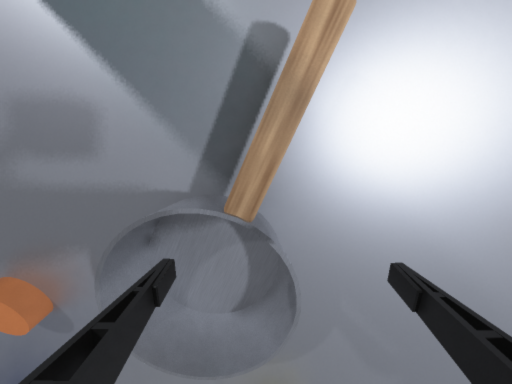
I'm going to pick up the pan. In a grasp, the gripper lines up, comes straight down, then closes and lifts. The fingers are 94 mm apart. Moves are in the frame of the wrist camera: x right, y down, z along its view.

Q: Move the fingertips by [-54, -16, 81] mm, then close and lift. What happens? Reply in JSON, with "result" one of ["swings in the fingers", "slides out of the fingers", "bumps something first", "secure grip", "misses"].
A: {"result": "bumps something first"}

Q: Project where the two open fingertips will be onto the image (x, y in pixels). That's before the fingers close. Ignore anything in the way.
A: [144, 213] and [261, 215]
